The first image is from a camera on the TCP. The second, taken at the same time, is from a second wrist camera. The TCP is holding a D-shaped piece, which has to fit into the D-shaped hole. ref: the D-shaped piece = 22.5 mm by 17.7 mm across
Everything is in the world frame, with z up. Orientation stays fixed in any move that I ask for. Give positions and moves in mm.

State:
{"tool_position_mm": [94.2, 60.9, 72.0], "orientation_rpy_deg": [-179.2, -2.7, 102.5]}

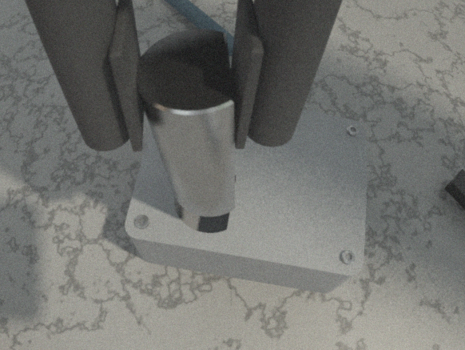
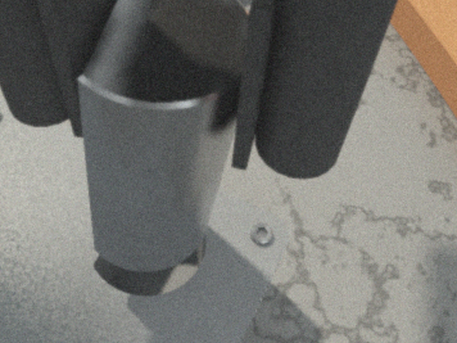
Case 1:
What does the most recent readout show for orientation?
[-179.2, -2.7, 102.5]
